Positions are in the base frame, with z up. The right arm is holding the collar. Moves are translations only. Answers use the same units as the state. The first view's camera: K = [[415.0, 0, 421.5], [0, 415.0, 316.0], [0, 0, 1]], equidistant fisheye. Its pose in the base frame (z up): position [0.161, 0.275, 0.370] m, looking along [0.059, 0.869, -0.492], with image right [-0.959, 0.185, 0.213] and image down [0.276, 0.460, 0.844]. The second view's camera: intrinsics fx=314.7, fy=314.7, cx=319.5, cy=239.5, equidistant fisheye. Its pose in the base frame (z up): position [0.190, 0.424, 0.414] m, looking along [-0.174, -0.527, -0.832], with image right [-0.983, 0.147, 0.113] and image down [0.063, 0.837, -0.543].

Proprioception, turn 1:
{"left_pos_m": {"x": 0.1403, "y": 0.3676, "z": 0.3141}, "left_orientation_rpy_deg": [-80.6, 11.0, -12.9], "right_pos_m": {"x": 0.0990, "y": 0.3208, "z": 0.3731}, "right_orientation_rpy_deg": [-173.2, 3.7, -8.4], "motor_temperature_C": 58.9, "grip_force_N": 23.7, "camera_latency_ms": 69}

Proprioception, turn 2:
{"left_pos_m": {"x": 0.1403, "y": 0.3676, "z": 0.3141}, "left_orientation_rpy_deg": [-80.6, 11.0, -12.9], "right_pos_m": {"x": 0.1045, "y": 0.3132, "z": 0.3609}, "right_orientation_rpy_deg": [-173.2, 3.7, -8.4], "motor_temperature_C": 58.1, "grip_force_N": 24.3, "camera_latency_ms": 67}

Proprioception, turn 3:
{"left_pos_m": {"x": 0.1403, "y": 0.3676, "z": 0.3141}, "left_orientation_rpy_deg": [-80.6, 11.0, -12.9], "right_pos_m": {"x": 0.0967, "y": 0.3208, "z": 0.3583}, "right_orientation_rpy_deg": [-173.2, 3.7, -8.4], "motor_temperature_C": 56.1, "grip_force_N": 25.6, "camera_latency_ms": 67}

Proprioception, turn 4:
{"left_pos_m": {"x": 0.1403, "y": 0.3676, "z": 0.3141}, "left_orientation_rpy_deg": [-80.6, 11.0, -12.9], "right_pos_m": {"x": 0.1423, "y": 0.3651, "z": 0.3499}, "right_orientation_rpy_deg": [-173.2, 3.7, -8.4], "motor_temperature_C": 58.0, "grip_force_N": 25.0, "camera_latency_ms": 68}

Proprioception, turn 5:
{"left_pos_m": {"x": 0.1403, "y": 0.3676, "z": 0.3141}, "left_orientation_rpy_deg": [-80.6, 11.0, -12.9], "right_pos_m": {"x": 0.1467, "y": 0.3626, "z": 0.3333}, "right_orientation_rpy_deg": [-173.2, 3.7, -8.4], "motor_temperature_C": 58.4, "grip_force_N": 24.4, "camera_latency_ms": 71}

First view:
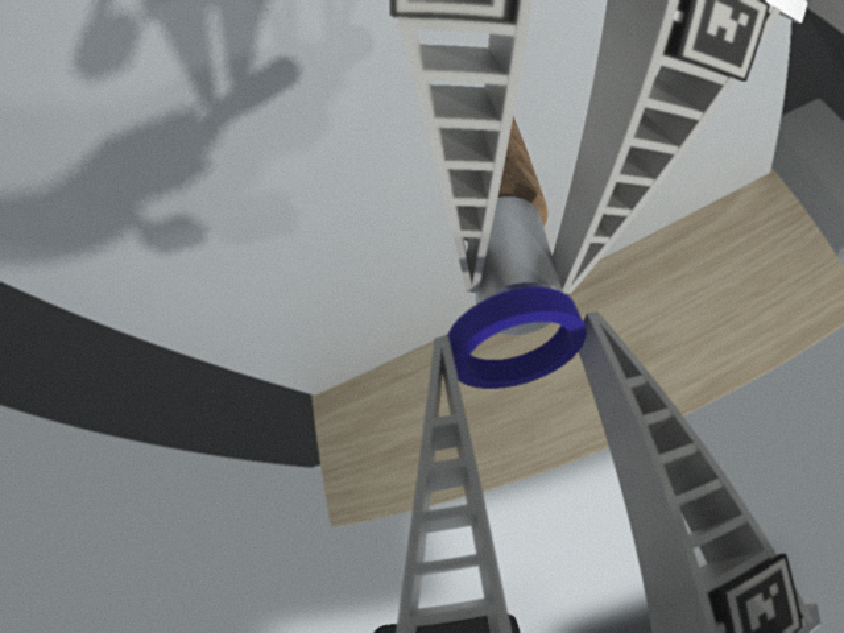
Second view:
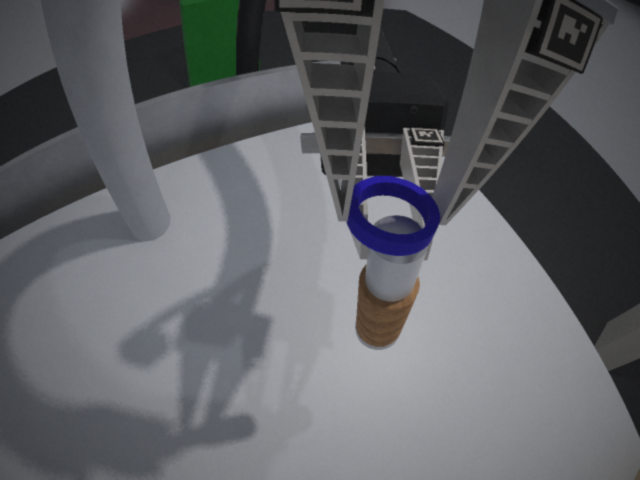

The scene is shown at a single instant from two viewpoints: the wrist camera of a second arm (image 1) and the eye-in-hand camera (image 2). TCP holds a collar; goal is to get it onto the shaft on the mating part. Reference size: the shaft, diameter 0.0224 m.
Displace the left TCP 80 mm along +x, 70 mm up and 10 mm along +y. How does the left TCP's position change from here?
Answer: {"x": 0.0800, "y": 0.0100, "z": 0.0700}
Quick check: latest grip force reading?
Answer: 24.4 N
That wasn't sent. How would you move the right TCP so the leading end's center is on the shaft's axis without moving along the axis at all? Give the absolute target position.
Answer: {"x": 0.1436, "y": 0.3655, "z": 0.3341}
